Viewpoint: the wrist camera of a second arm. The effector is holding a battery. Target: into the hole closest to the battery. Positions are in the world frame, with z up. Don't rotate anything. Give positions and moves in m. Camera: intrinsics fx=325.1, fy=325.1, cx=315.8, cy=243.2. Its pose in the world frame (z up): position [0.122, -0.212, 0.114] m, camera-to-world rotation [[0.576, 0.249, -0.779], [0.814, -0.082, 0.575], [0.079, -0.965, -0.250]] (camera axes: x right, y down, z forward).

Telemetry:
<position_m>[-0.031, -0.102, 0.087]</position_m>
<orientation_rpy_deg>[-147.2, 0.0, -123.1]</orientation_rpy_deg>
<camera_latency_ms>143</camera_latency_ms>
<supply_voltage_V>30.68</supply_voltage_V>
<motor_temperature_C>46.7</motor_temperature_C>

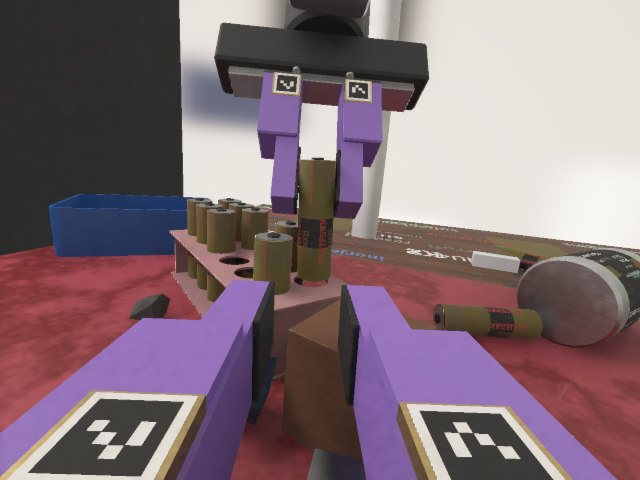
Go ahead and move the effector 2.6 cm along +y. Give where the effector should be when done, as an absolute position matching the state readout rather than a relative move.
[-0.031, -0.076, 0.087]
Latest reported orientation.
[-147.2, 0.0, -123.1]
